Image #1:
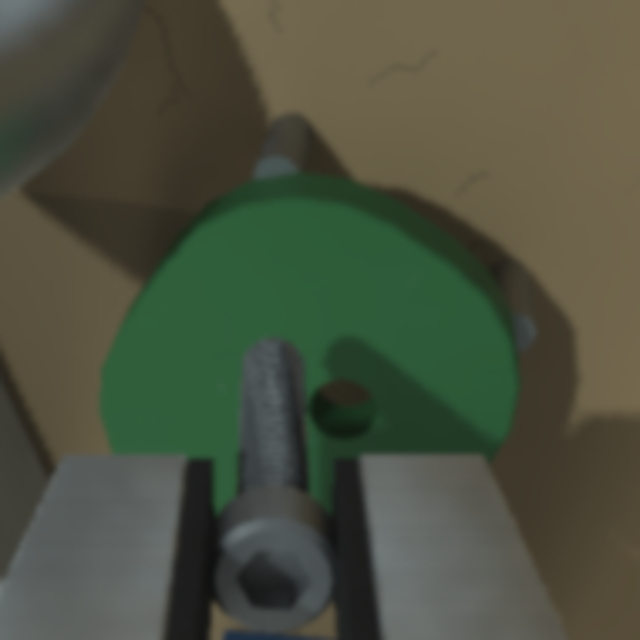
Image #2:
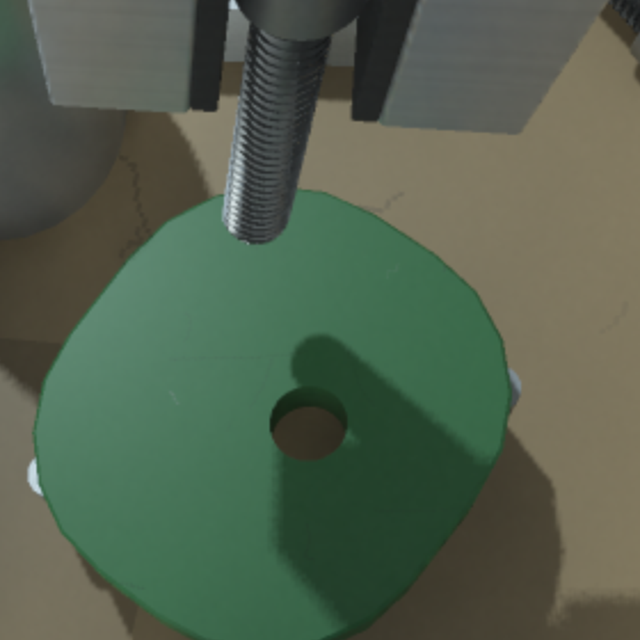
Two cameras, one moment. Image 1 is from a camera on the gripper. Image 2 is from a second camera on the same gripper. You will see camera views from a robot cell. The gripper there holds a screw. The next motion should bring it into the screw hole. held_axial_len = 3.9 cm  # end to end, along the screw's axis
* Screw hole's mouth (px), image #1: [342, 409]
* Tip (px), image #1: [273, 364]
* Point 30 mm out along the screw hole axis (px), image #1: [317, 568]
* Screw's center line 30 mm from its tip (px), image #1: [273, 516]
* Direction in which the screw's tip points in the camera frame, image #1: [0.00, -0.38, 0.92]
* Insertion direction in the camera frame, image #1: [0.12, -0.46, 0.88]
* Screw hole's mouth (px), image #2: [308, 423]
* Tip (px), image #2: [255, 215]
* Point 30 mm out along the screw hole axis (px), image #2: [306, 327]
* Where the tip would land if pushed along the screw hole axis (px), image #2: [262, 283]
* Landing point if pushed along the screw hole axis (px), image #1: [293, 290]
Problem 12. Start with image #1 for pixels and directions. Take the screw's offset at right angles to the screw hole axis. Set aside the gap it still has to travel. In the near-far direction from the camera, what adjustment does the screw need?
Move it farther from the camera.
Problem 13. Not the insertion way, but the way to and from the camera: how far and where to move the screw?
13.1 mm farther from the camera
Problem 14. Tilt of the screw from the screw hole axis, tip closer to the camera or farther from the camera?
Farther
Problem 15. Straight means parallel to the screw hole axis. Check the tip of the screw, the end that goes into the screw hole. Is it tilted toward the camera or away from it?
Away from it
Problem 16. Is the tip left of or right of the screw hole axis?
Left
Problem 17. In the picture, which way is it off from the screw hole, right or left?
left
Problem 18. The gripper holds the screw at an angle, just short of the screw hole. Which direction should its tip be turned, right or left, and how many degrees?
Right, 6.0 degrees
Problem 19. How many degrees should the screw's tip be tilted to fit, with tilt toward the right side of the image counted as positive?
6.0°
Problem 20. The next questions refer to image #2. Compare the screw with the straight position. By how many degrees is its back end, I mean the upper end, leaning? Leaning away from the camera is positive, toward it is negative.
+3.8°
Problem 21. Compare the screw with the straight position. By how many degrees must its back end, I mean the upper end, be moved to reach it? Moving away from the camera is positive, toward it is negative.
-3.8°
